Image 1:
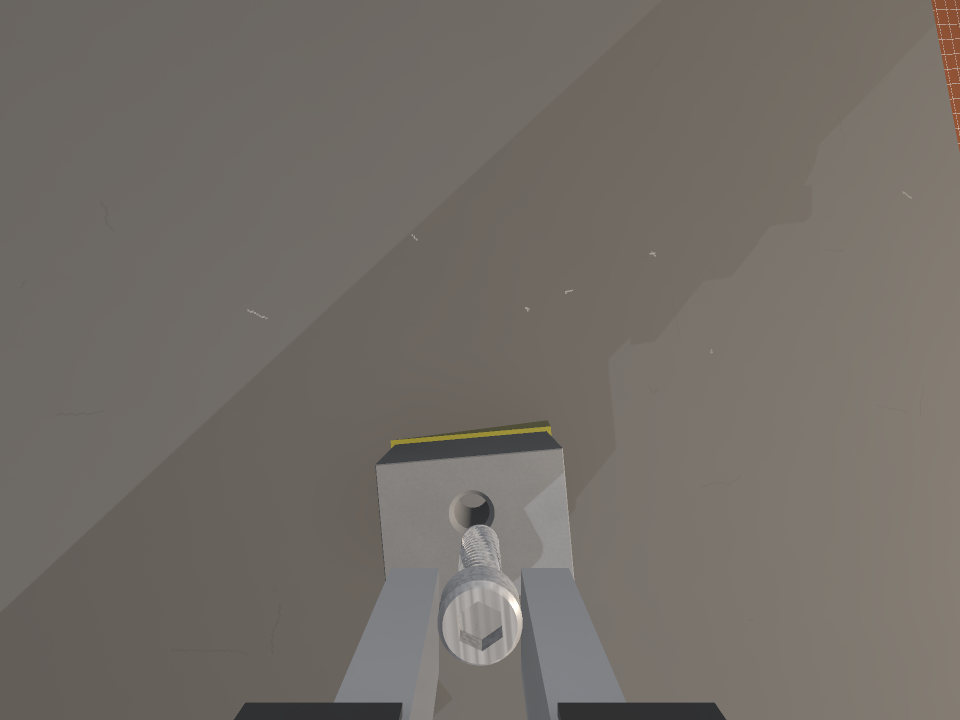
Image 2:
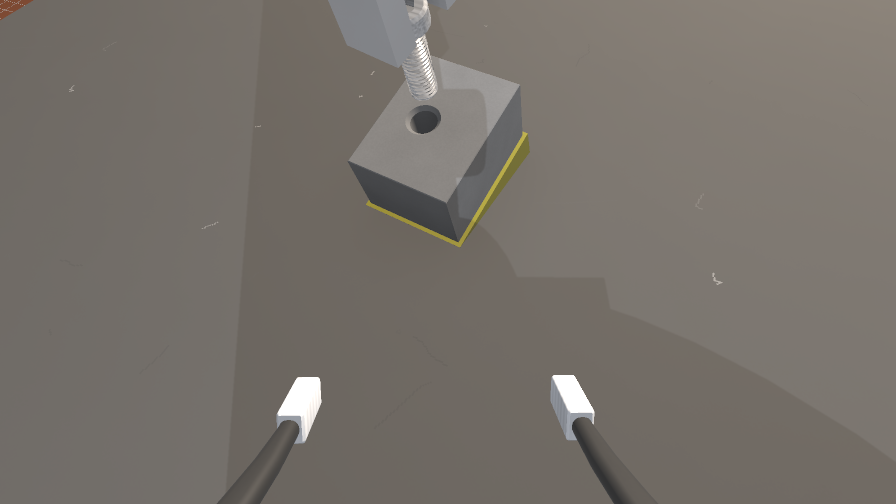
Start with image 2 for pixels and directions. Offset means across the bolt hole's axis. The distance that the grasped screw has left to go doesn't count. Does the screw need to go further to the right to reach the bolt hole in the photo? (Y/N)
N
